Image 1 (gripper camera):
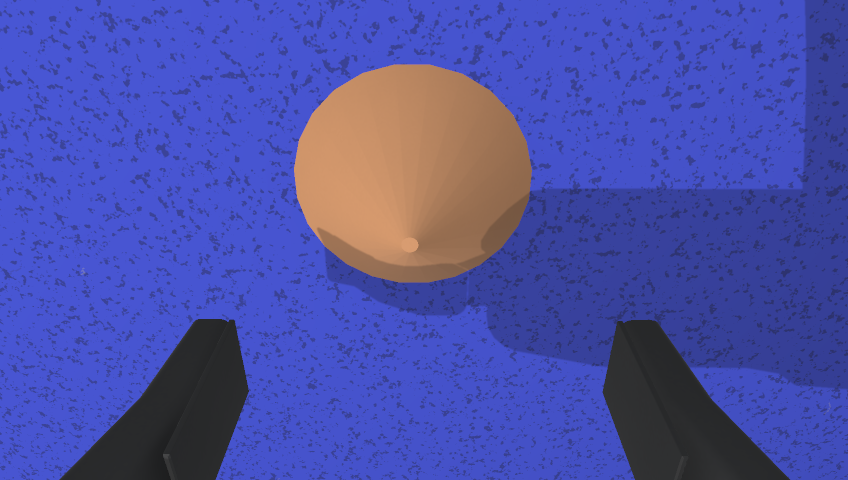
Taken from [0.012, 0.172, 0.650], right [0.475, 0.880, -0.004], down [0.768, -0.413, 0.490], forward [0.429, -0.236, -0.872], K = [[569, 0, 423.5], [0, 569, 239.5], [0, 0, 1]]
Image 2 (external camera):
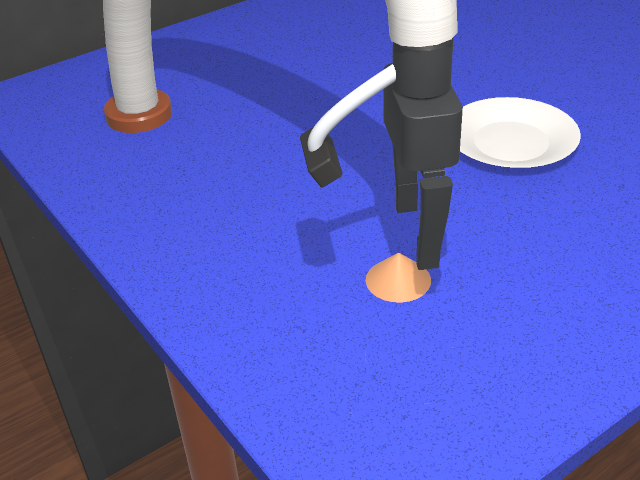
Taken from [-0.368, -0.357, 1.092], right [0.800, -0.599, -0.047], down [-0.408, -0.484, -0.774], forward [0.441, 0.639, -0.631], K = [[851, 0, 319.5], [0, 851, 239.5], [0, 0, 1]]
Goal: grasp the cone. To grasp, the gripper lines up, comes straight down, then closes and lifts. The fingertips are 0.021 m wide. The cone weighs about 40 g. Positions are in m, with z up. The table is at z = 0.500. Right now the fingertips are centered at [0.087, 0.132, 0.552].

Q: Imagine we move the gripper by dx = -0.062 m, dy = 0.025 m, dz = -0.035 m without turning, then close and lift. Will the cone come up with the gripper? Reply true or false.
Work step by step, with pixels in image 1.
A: Open fingertips: [205, 16] and [580, 16]
Their height above the table: 0.017 m
Way in: clear.
Between the pads: nothing. They close 0.019 m to the side of it.
Answer: false

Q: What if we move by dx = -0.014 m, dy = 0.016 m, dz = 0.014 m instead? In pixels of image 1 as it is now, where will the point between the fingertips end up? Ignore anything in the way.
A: [464, 323]
